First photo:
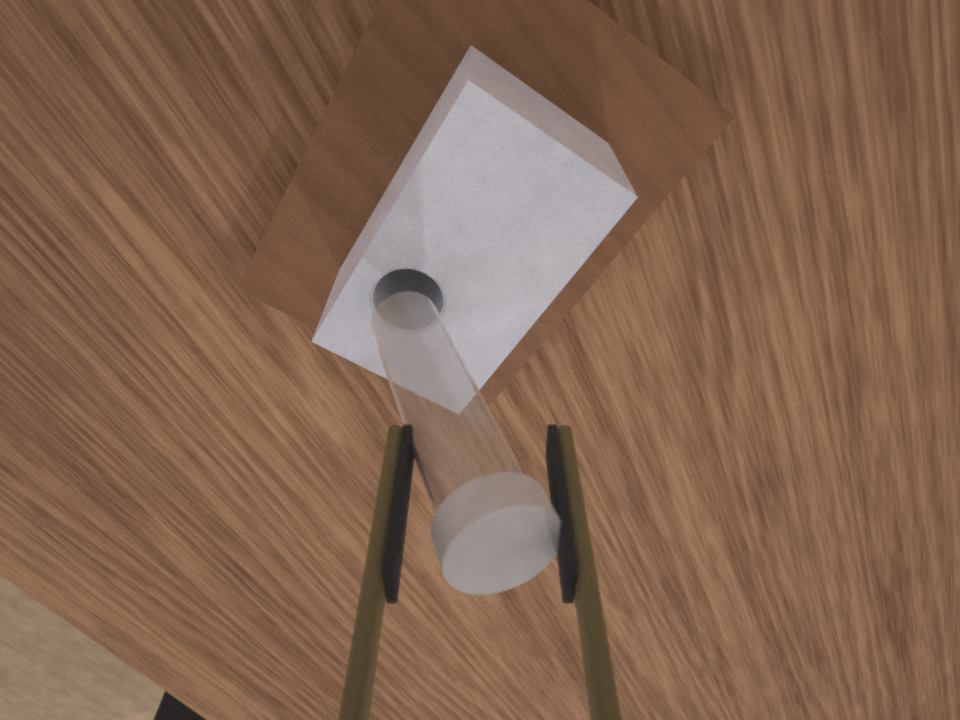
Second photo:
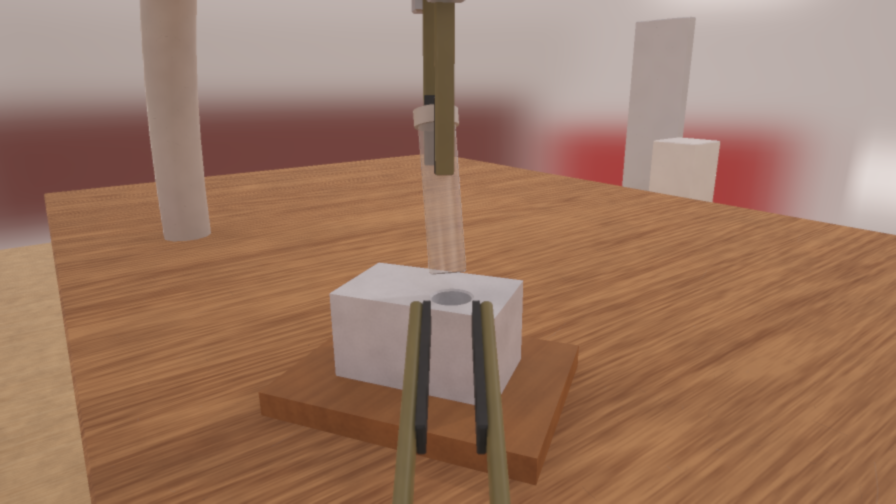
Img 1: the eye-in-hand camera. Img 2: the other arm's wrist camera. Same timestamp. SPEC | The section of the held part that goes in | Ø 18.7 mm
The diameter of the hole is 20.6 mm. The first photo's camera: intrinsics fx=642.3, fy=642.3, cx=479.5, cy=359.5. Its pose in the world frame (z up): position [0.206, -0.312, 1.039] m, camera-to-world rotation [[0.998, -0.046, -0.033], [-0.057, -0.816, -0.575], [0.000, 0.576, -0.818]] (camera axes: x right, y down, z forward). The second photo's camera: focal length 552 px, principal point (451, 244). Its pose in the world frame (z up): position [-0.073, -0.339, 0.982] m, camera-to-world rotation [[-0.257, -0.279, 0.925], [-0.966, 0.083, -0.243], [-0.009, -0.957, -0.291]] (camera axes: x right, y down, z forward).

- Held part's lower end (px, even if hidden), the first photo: (403, 320)
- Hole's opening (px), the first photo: (407, 301)
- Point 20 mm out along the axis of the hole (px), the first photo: (400, 339)
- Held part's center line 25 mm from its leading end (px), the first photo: (425, 370)
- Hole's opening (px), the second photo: (451, 296)
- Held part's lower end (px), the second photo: (447, 272)
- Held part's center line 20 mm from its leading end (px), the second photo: (444, 233)
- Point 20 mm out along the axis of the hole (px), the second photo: (451, 259)
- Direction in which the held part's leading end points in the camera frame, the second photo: [0.08, 1.00, -0.01]
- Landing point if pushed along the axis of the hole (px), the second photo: (448, 297)
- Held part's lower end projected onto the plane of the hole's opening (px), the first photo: (408, 296)
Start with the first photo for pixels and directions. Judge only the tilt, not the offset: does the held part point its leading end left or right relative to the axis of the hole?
Left
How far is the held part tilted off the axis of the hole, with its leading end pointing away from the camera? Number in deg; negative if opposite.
4
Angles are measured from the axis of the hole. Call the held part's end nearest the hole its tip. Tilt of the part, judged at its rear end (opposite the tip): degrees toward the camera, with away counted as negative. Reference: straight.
4°
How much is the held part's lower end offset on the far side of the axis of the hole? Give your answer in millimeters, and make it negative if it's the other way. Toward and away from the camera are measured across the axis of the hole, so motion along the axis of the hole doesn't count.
-1.8
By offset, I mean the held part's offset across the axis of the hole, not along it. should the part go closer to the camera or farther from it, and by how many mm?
farther from the camera, 1.8 mm
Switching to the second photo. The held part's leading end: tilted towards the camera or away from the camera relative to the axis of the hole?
Towards
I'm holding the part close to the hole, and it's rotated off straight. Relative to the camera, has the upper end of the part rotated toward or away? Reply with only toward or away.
away
